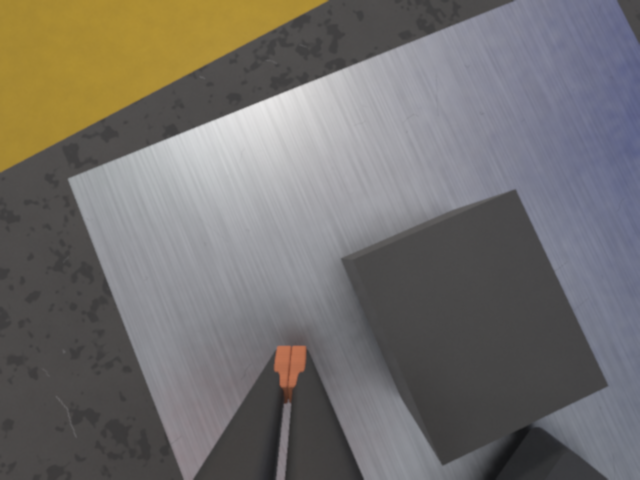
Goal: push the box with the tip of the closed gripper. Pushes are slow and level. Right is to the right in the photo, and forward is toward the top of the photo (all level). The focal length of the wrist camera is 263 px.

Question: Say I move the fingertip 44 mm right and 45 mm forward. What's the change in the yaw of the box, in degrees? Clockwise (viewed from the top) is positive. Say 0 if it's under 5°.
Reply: 22

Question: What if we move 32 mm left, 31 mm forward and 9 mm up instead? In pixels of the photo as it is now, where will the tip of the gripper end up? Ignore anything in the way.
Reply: (215, 290)

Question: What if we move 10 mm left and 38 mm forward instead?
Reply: (271, 270)
